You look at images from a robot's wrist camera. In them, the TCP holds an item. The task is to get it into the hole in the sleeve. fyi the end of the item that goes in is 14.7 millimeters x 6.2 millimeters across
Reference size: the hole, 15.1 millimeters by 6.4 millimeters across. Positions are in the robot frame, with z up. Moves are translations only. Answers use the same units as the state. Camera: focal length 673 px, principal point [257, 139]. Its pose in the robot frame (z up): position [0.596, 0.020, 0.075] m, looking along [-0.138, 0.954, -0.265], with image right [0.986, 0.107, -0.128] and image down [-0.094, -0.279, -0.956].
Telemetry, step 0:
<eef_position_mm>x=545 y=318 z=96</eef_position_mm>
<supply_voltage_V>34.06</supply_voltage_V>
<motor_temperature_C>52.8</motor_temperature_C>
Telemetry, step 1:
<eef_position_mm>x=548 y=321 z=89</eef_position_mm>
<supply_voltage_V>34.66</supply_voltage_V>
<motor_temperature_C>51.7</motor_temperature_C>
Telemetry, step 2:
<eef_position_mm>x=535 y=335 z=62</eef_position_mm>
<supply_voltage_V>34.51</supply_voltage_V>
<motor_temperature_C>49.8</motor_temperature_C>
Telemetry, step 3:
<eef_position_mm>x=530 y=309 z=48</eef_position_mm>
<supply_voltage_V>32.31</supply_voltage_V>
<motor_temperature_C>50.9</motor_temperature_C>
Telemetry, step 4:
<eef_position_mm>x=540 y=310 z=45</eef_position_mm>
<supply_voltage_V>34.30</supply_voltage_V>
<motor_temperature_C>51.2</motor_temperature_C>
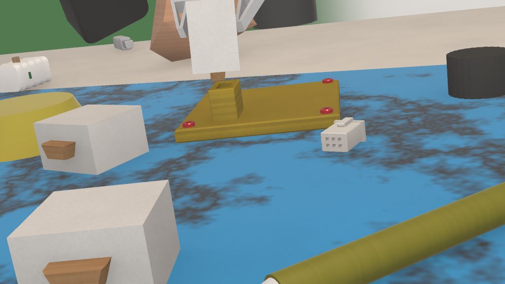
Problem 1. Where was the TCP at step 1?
x=548 y=321 z=89
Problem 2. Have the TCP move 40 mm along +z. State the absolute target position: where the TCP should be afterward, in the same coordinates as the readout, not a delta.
x=540 y=310 z=85
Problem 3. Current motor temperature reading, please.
51.2 C
